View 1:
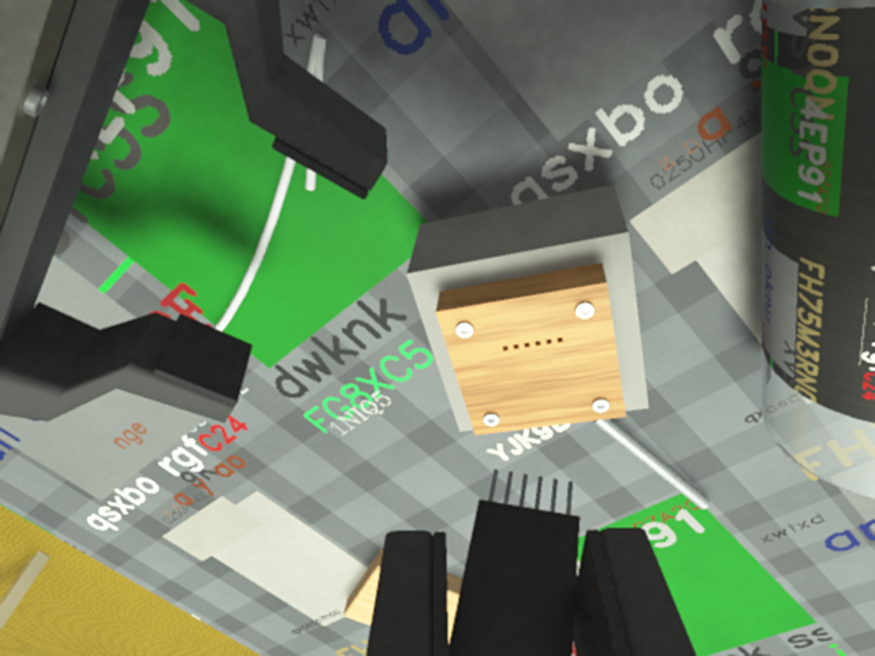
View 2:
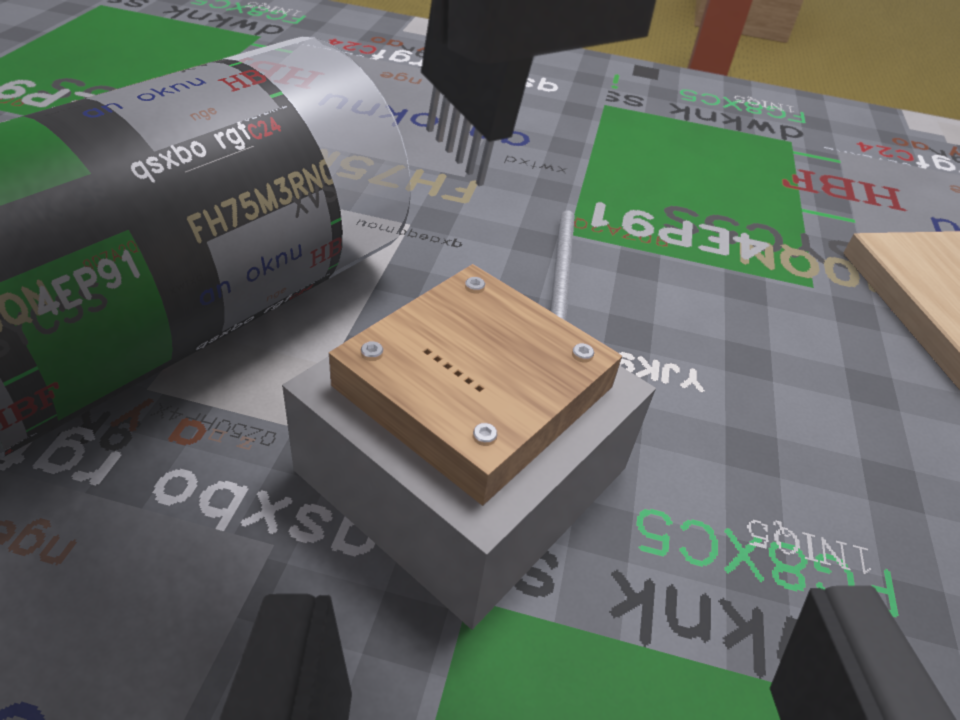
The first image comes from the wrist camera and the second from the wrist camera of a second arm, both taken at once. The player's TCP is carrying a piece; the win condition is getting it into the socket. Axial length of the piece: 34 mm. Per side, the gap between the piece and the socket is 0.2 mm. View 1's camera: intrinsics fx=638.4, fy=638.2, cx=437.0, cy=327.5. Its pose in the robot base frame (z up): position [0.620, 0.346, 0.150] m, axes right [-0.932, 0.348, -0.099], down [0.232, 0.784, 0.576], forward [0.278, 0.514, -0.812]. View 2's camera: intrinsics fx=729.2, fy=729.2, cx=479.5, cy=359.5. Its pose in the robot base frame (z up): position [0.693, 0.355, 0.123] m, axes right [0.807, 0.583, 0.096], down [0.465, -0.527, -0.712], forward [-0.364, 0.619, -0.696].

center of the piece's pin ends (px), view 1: (533, 476)
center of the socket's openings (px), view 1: (532, 344)
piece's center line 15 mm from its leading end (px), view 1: (522, 553)
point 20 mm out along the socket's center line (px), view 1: (534, 402)
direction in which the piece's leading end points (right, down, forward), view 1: [0.22, -0.61, 0.77]
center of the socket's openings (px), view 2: (452, 369)
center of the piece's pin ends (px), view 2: (453, 156)
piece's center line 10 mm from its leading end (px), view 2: (468, 87)
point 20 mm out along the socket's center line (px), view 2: (461, 281)
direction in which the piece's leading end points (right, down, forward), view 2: [-0.20, 0.65, 0.73]
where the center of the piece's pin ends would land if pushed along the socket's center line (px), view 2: (436, 381)
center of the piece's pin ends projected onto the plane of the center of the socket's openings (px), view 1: (528, 329)

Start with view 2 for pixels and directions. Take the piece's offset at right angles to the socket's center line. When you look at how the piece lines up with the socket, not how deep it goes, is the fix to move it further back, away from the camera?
Yes

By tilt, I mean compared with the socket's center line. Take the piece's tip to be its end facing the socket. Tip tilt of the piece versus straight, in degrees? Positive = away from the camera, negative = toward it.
+4°

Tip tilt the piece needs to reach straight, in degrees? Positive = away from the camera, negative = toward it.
-4°

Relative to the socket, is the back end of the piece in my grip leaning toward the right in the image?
Yes

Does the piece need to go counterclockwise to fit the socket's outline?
Yes

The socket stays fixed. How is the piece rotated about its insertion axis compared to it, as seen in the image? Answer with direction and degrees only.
clockwise 14 degrees

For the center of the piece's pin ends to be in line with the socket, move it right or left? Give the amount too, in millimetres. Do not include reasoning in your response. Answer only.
2.8 mm right

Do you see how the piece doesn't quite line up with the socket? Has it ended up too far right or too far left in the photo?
It's ended up too far left.

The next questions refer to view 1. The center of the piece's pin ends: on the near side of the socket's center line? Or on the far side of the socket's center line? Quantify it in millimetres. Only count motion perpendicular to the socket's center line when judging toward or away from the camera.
4.3 mm to the near side

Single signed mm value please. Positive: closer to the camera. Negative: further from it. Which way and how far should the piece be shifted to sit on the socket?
-4.3

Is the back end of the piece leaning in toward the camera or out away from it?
away
